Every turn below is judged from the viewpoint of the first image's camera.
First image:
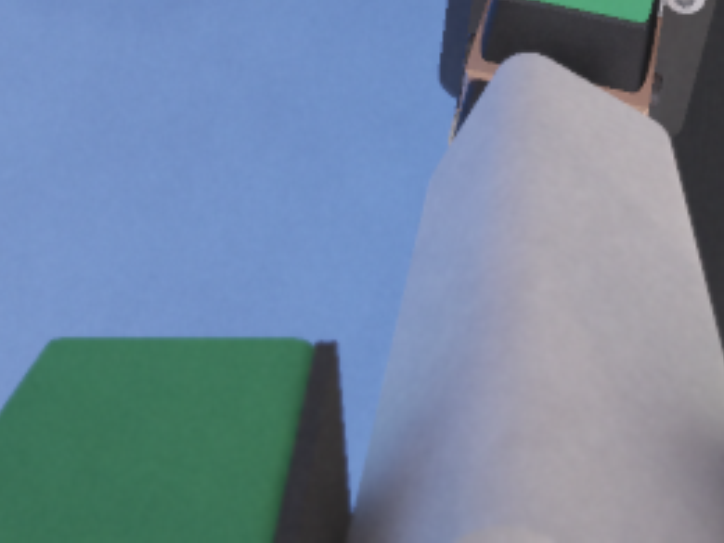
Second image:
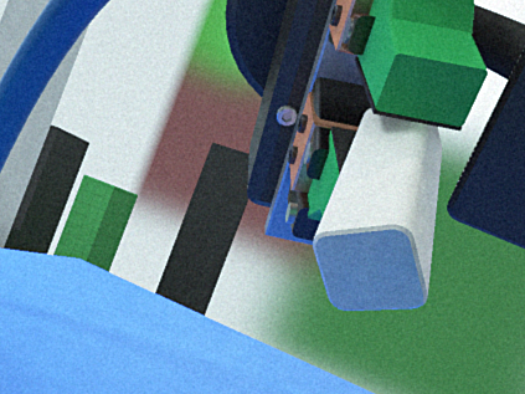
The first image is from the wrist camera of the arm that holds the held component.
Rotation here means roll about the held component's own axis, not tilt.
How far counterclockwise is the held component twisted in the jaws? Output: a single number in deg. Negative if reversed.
-31
